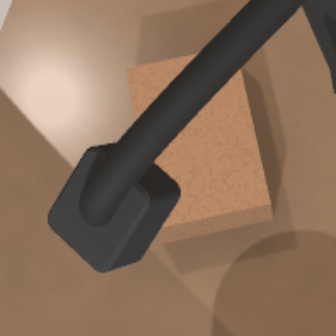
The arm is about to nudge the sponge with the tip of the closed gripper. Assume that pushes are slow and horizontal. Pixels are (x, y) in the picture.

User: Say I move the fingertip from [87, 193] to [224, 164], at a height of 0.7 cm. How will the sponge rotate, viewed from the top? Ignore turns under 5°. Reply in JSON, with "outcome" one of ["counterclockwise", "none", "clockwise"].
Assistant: {"outcome": "counterclockwise"}
